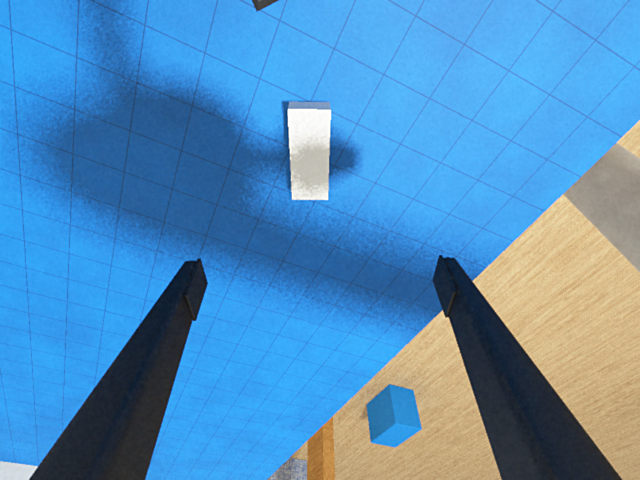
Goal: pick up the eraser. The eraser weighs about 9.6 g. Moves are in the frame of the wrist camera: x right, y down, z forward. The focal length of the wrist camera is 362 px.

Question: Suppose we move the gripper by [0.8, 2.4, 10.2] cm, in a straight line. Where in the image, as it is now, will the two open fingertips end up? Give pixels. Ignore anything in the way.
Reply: [265, 293] and [398, 291]

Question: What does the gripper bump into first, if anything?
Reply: Nothing

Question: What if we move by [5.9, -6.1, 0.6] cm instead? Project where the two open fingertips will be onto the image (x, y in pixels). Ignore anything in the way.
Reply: [357, 115] and [578, 112]

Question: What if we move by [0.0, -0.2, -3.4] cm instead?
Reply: [167, 272] and [472, 268]

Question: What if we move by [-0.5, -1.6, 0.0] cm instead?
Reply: [191, 228] and [421, 225]
